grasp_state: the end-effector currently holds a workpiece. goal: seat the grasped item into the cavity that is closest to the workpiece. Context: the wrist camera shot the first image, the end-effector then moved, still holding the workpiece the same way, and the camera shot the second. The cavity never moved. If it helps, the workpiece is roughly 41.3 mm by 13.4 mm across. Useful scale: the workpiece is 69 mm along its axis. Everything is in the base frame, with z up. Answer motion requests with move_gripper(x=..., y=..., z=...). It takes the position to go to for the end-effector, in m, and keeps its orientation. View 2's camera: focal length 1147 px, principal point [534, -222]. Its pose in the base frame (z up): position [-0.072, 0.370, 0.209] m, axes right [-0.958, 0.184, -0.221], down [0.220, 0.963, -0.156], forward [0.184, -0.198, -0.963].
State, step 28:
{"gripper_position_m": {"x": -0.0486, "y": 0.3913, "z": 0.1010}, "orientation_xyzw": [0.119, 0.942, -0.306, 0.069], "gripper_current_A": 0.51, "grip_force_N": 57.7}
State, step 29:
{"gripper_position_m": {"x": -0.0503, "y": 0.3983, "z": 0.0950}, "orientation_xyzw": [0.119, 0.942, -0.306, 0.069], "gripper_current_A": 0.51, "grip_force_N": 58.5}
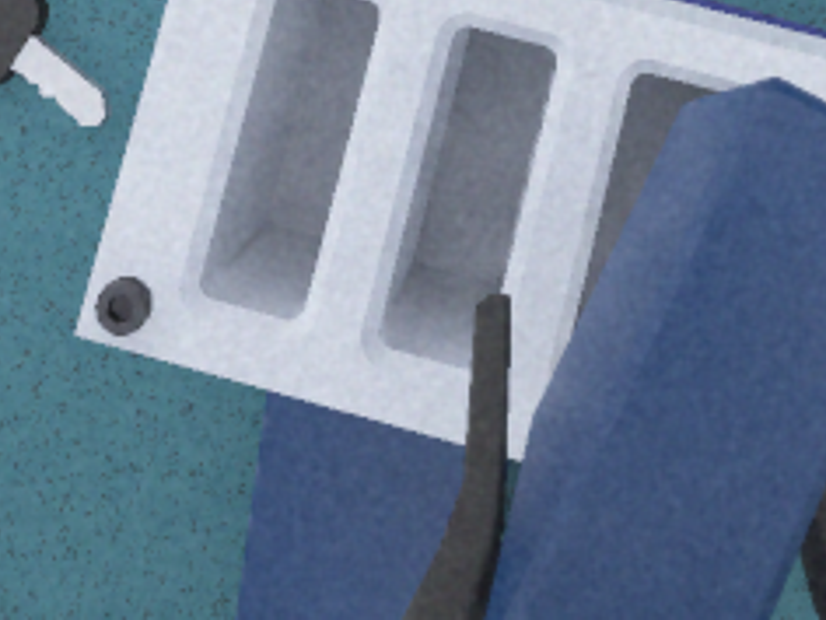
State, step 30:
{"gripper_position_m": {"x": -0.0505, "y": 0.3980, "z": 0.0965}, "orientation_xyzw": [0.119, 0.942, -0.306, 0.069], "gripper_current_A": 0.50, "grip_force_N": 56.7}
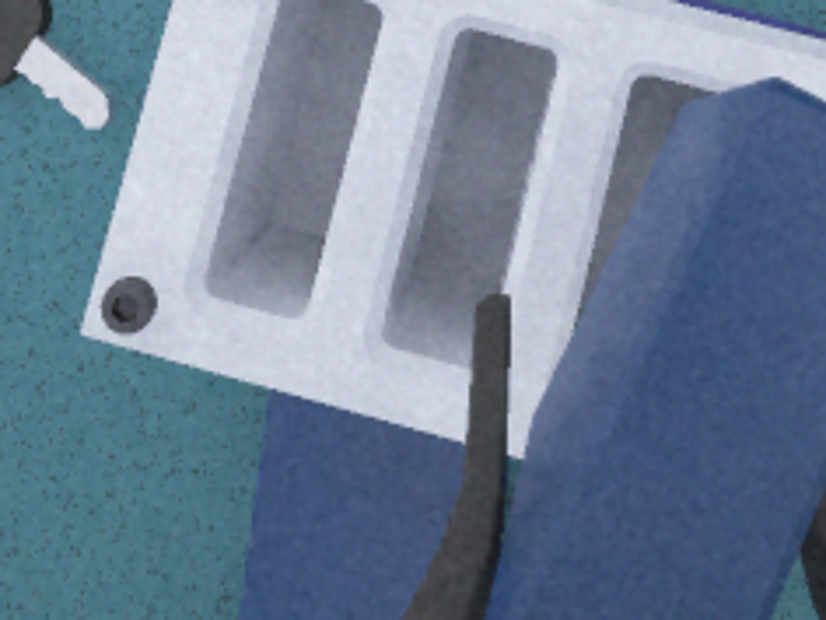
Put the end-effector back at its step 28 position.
move_gripper(x=-0.0486, y=0.3913, z=0.1010)

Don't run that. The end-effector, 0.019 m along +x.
move_gripper(x=-0.0315, y=0.3980, z=0.0965)

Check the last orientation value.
[0.119, 0.942, -0.306, 0.069]

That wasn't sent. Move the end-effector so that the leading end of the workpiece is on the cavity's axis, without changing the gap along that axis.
move_gripper(x=-0.0504, y=0.3979, z=0.0965)
